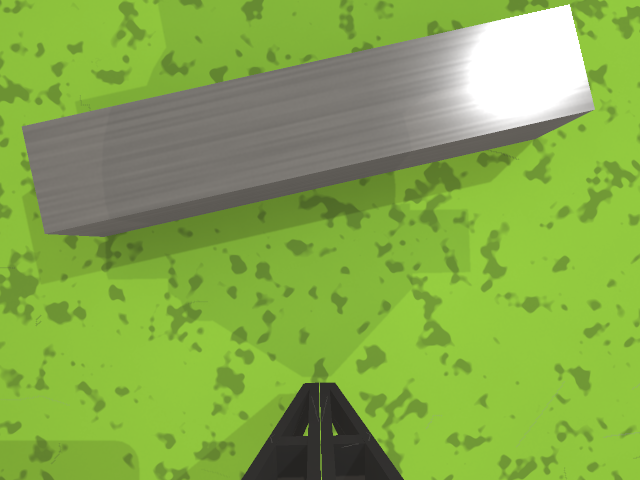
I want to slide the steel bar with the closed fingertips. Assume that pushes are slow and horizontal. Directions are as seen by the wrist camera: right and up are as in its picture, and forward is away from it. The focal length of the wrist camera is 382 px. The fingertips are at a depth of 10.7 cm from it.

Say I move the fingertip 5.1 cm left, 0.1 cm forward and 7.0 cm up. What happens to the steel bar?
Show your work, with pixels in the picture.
The push goes from (319, 396) to (141, 149).
In the picture, it goes mostly up.
The center of mass is at (311, 133).
The push's line passes left of the center of mass.
Pushing up, left of the center of mass, turns it clockwise.
Answer: It slides, and turns clockwise by about 15° (seen from above).
